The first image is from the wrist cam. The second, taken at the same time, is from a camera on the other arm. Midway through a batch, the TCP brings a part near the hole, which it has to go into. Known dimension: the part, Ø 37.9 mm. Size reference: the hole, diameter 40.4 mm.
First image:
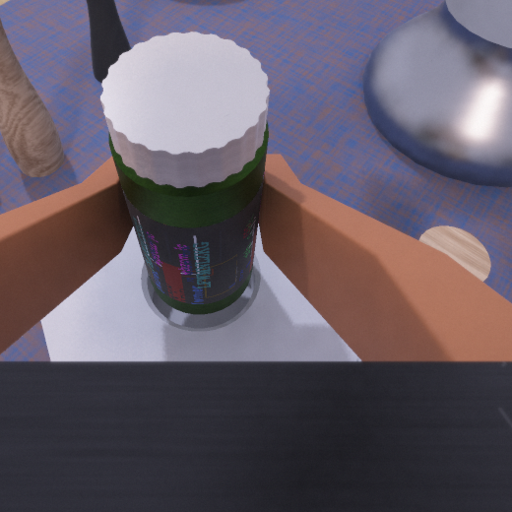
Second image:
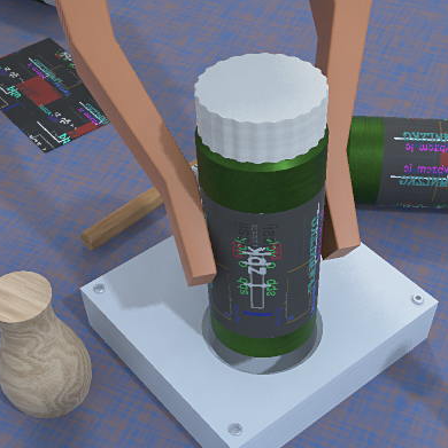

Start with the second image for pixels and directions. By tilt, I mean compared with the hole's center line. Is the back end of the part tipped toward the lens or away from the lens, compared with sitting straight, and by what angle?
Away from the lens, 4°

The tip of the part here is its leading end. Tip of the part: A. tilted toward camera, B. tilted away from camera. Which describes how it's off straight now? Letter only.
A

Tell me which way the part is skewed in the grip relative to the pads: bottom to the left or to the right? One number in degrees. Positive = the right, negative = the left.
0

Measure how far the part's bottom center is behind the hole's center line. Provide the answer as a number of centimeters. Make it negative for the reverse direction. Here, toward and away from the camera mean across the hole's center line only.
-0.12

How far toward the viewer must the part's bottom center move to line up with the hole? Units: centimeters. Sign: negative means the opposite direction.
-0.12
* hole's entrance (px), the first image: (201, 273)
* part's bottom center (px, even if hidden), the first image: (200, 266)
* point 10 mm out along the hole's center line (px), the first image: (200, 260)
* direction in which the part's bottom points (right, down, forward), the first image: [-0.01, 0.56, 0.83]
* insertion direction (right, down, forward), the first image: [0.00, 0.62, 0.78]
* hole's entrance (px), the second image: (262, 325)
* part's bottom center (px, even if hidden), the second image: (263, 321)
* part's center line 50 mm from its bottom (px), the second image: (262, 211)
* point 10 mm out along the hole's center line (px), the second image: (262, 307)
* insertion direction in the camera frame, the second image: [0.01, 0.58, 0.81]
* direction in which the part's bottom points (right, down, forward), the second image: [0.03, 0.64, 0.76]
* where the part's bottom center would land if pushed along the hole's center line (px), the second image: (263, 327)
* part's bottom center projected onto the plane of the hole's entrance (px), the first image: (201, 270)

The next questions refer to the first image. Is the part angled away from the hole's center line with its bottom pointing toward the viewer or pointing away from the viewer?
away

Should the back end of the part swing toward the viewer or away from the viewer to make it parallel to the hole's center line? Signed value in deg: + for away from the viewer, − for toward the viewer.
5
